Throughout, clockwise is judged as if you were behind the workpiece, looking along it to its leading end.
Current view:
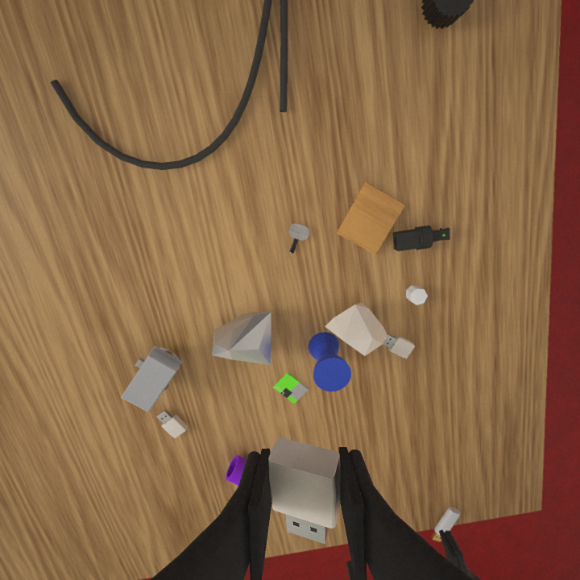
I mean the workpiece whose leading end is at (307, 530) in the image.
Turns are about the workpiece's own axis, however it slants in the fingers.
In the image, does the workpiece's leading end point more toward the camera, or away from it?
away
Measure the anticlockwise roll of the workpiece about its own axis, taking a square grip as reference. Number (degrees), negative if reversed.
-18
